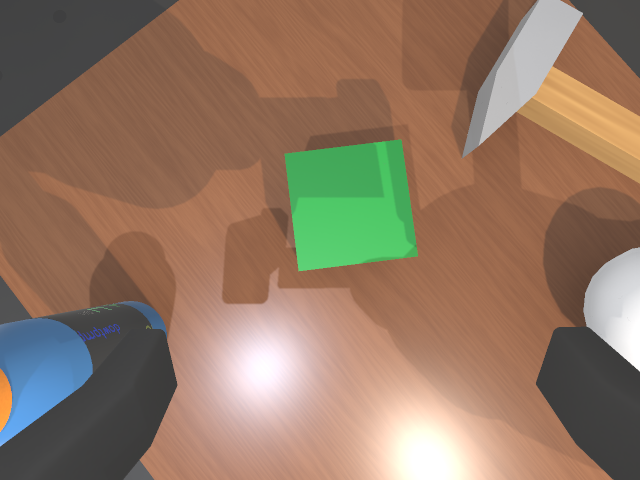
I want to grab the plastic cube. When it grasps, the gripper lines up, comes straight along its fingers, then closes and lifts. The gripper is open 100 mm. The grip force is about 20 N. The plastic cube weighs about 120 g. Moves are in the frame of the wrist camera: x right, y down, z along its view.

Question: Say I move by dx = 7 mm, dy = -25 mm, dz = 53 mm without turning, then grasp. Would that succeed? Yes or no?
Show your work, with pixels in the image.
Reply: Open fingertips: (239, 256) and (483, 255)
Their height above the table: 58 mm
Way in: clear.
Between the pads: nothing. They close 3 mm short of it.
Answer: No

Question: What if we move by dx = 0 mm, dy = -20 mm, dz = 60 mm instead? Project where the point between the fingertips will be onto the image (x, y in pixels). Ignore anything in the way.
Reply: (343, 266)

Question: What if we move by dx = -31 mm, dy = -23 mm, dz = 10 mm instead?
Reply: (251, 268)
